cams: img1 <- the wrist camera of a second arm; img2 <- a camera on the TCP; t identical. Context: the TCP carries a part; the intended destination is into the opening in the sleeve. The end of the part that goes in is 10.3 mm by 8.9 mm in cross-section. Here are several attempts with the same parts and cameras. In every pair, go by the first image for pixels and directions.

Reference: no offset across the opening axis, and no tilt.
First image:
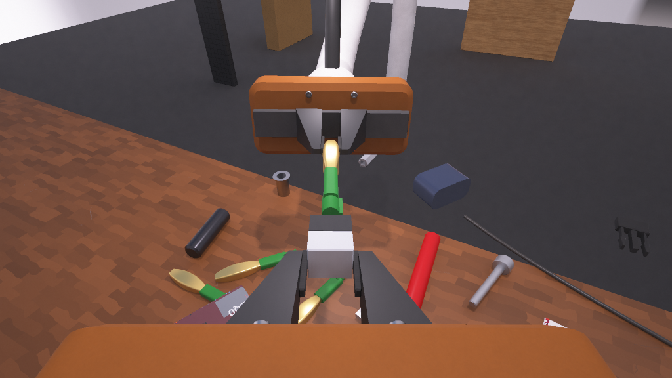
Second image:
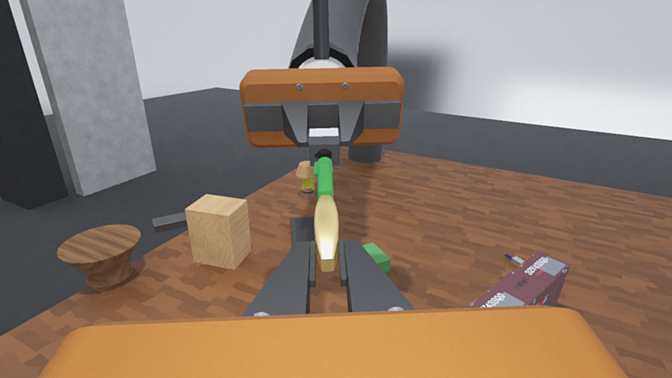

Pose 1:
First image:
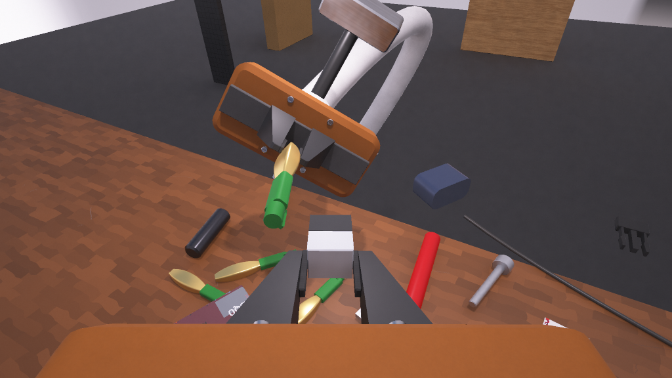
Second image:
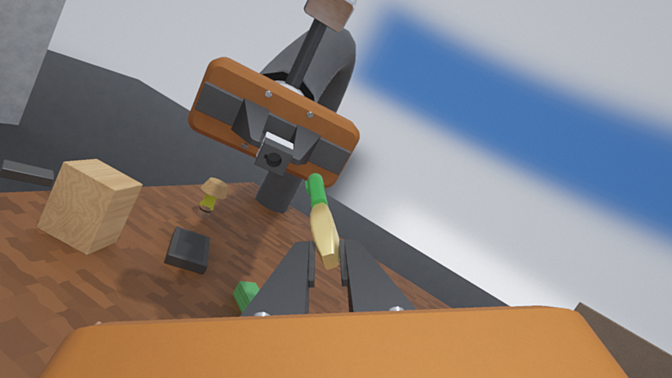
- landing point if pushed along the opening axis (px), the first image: (271, 226)
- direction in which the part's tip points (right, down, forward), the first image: [0.01, 0.51, -0.86]

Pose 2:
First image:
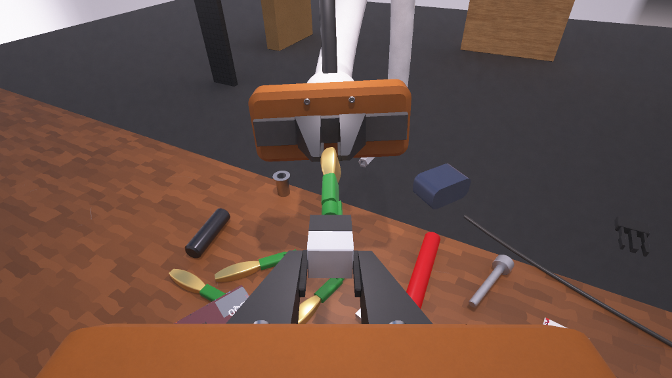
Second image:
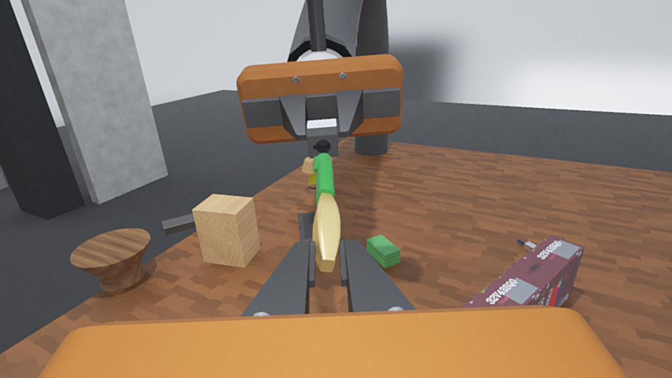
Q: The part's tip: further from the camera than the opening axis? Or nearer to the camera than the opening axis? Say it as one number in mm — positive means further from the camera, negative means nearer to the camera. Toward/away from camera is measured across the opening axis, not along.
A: 3
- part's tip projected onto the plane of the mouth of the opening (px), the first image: (330, 233)
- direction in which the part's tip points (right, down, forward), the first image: [0.01, 0.48, -0.87]

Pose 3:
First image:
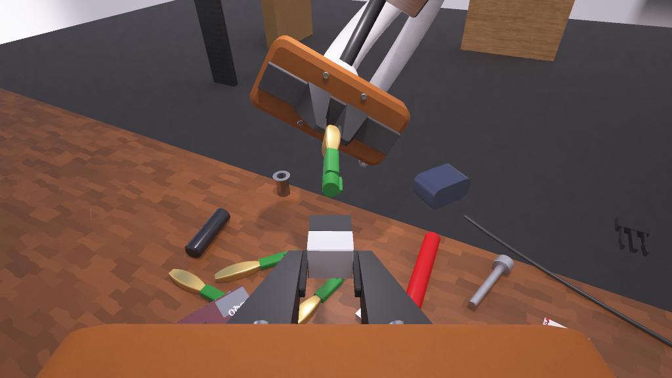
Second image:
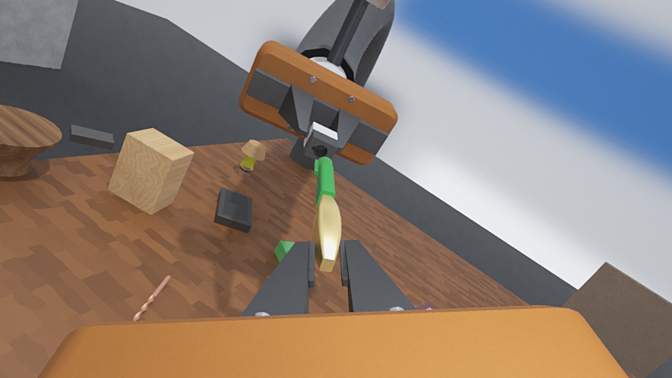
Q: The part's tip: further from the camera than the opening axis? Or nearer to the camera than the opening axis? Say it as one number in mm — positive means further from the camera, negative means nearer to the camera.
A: -5
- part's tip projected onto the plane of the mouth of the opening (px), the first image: (330, 218)
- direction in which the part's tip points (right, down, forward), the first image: [0.01, 0.51, -0.86]

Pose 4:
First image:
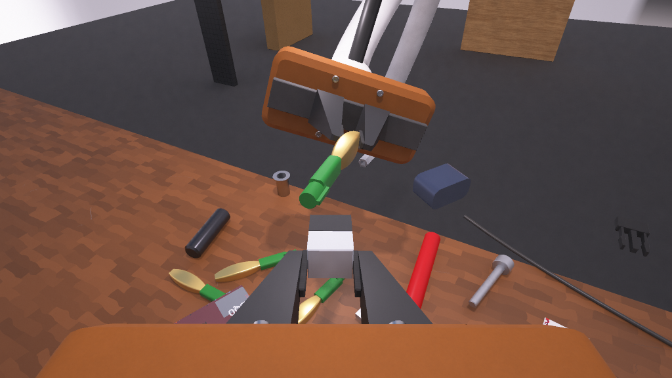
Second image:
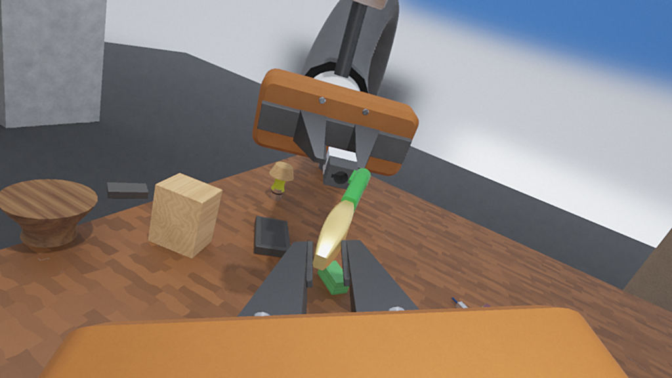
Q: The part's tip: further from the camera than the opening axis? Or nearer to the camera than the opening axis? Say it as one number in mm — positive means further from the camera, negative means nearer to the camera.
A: -9
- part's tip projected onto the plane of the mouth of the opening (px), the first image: (306, 210)
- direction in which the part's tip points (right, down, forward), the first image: [-0.31, 0.48, -0.82]
